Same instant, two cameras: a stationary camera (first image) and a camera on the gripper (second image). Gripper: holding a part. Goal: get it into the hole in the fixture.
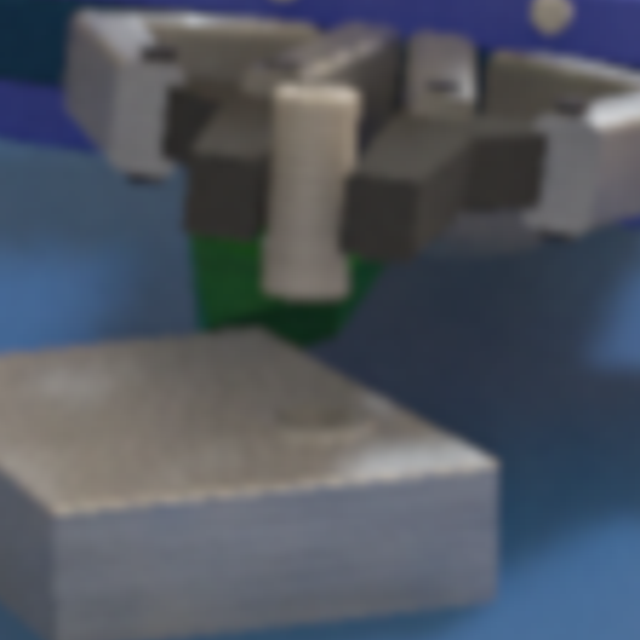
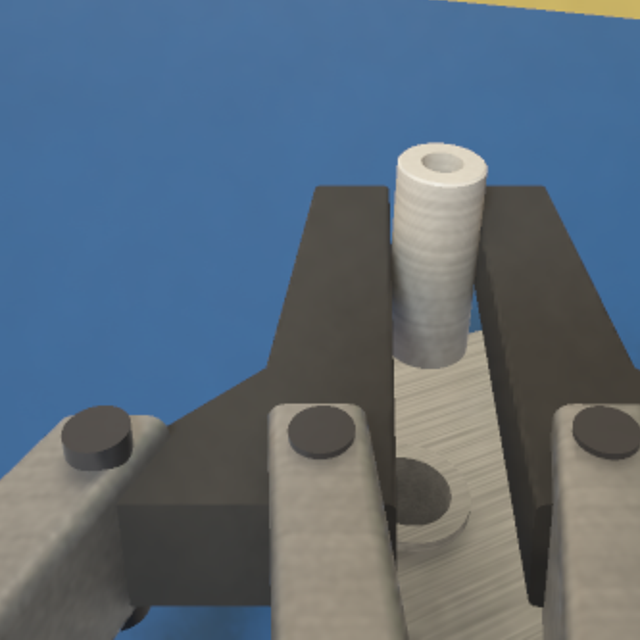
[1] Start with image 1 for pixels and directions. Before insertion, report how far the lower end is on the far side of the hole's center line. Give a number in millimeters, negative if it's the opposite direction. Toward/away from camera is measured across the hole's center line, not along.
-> -5.2

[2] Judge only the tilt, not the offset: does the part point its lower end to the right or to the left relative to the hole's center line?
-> left

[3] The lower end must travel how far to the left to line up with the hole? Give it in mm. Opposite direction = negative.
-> -0.9

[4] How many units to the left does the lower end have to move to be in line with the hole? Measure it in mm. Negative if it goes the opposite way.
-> -0.9
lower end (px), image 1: (304, 289)
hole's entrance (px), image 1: (313, 417)
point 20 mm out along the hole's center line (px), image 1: (311, 241)
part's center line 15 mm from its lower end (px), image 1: (312, 154)
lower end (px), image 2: (425, 341)
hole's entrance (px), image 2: (407, 490)
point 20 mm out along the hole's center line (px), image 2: (434, 338)
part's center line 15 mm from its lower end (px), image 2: (437, 221)
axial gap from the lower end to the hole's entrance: 15.7 mm
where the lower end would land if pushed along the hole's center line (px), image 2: (406, 454)
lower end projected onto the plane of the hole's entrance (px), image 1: (305, 428)

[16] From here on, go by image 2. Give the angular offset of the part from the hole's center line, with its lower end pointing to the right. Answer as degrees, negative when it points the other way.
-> 3

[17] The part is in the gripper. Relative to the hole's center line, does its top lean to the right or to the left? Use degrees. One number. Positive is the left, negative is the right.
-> 3
